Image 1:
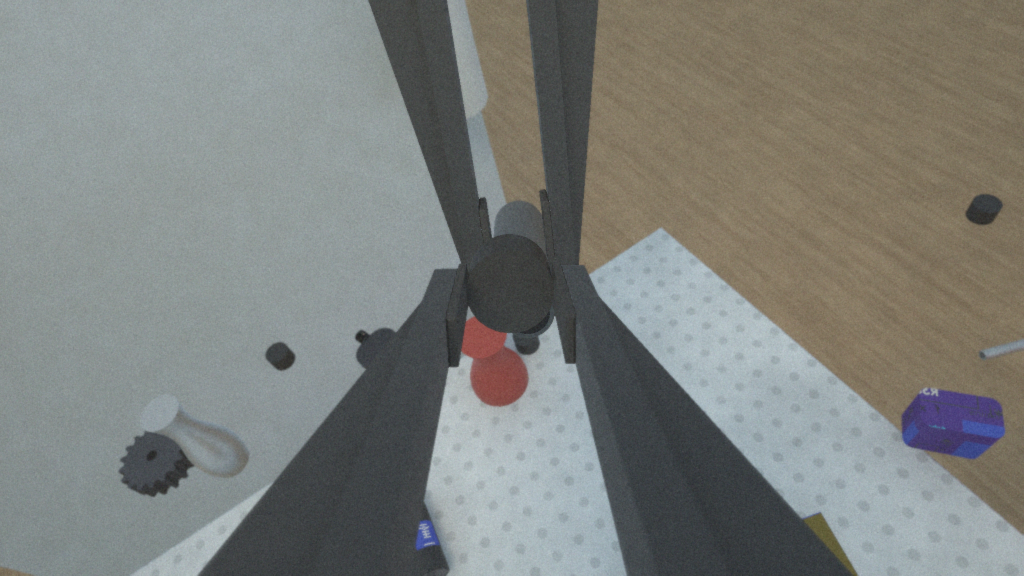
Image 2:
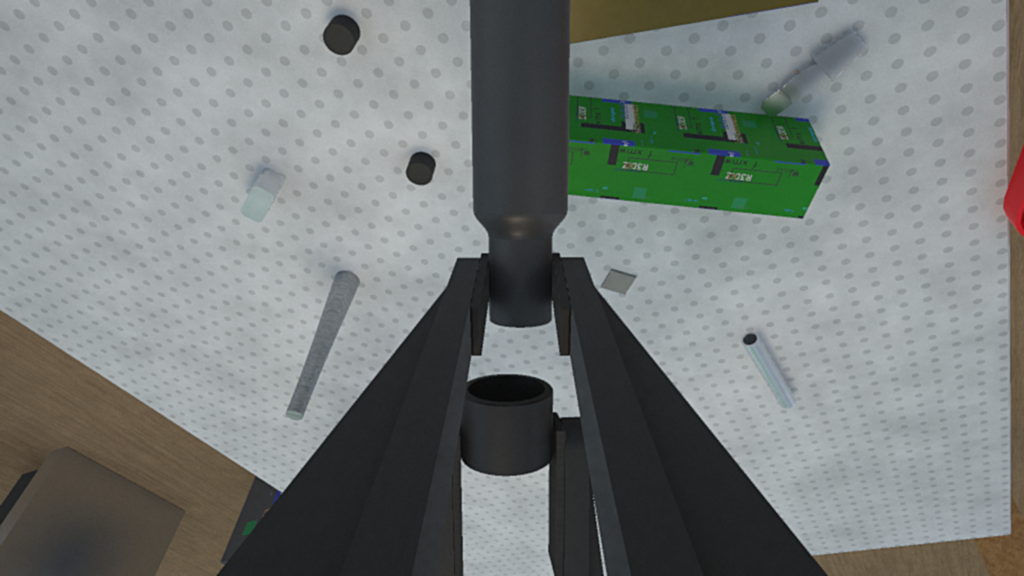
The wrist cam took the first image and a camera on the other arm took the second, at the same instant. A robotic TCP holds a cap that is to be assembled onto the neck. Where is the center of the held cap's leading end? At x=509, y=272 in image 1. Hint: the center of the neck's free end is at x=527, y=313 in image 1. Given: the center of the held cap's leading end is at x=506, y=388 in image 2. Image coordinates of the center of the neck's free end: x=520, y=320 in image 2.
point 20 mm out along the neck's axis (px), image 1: x=531, y=346
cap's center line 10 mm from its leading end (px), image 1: x=510, y=286
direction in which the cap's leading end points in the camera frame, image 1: [-0.01, -0.32, 0.95]
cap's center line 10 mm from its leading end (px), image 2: x=506, y=436
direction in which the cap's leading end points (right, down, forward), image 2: [0.00, -0.98, -0.18]
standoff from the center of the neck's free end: 10 mm
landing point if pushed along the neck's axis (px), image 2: x=506, y=338
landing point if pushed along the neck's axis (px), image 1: x=509, y=260
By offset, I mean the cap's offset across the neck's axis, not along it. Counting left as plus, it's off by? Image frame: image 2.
3 mm
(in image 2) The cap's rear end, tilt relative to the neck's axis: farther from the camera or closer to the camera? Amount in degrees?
0°
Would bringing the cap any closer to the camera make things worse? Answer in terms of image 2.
Yes
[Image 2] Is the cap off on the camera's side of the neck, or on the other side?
the camera's side
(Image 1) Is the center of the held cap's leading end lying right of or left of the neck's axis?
left
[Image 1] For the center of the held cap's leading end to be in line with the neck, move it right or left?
right
